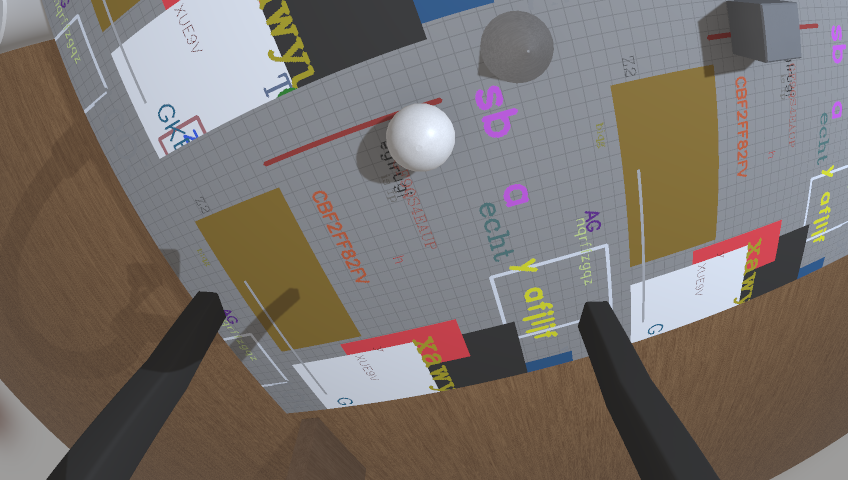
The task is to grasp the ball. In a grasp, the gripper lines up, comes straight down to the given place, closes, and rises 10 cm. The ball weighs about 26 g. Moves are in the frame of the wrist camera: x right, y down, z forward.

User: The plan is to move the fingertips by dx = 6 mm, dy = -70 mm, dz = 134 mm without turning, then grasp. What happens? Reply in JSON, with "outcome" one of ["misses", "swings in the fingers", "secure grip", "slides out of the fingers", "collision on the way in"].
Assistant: {"outcome": "slides out of the fingers"}
